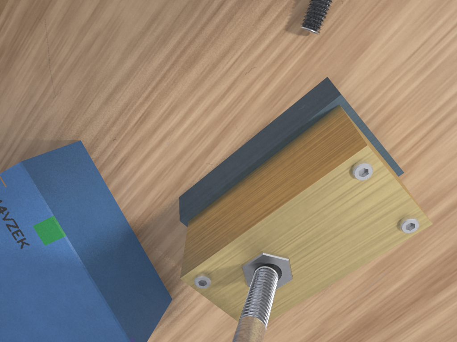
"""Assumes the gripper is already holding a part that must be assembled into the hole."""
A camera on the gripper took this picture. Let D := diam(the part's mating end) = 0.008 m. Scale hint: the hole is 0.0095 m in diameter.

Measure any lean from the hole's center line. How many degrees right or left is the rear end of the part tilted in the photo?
14° left.
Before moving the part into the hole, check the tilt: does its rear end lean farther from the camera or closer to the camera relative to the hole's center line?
closer
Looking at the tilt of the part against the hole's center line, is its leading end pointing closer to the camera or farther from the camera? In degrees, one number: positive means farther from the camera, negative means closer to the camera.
8
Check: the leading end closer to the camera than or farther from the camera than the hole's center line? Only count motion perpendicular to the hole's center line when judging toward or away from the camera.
closer
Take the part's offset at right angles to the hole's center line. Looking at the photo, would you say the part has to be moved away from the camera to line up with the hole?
Yes
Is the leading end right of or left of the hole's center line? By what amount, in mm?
left, 0.4 mm
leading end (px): (266,275)
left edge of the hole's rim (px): (253,275)
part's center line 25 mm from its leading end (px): (249,334)
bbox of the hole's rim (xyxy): [253, 263, 281, 284]
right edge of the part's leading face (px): (278,276)
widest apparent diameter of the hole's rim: 29 px
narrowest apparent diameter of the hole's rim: 21 px
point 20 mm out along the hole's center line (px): (273,324)
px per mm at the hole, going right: 3.0
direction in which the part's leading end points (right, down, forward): [0.26, -0.39, 0.88]
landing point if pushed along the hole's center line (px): (265,269)
